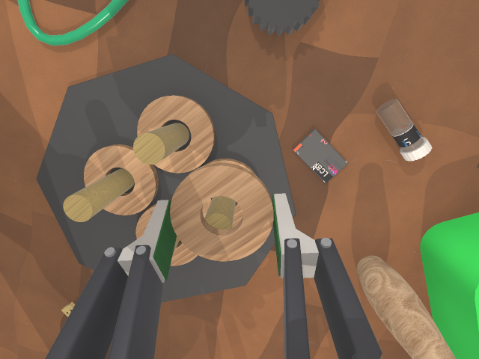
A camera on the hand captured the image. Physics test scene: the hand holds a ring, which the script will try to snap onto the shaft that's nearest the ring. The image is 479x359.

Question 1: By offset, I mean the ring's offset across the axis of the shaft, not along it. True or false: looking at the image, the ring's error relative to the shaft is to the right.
True
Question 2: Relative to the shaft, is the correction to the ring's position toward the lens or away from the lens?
Away from the lens
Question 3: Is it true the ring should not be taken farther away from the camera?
No
